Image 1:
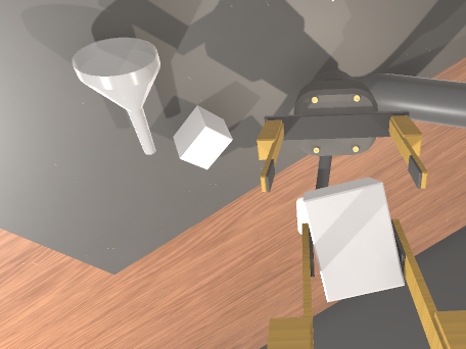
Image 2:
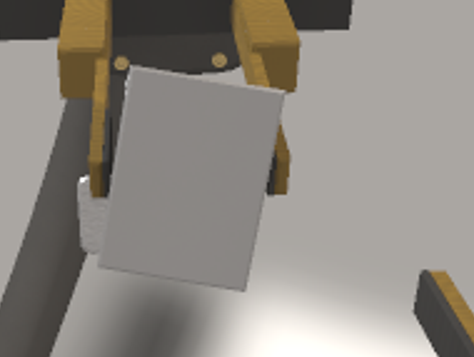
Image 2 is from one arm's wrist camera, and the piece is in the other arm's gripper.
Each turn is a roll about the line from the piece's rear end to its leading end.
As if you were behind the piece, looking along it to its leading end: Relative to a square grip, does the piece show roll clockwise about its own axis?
no
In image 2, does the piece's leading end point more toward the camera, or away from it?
toward
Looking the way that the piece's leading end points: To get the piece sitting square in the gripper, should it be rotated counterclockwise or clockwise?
clockwise
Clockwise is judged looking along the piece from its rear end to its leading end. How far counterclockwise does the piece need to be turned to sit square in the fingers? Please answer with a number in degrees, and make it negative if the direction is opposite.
-11
